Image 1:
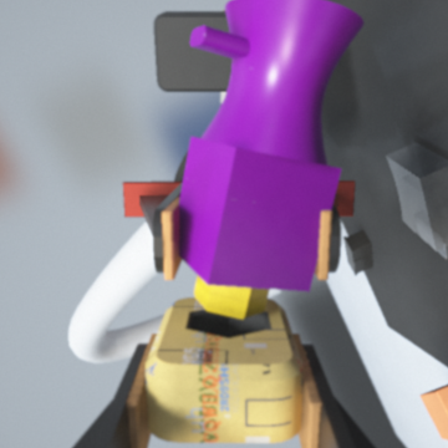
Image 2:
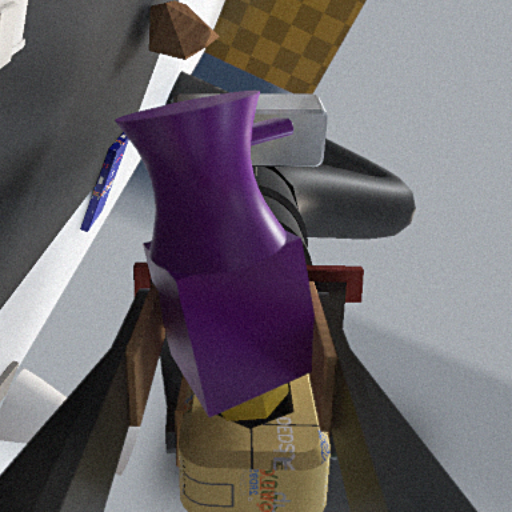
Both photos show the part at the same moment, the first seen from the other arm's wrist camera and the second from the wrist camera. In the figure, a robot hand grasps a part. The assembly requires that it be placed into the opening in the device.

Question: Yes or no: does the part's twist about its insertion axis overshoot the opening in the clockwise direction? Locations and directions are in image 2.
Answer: No
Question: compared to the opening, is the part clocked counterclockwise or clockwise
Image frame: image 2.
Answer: counterclockwise
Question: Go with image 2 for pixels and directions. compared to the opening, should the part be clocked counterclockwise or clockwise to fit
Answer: clockwise
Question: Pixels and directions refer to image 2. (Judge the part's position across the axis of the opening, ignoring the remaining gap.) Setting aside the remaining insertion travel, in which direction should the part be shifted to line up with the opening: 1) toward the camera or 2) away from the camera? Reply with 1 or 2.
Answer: 2
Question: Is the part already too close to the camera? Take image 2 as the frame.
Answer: Yes
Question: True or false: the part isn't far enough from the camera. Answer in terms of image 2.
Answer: True
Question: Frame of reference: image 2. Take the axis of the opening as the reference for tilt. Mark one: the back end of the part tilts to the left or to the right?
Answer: left
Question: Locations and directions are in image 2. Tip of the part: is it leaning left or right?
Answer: Right.
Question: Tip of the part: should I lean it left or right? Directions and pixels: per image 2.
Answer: Left.
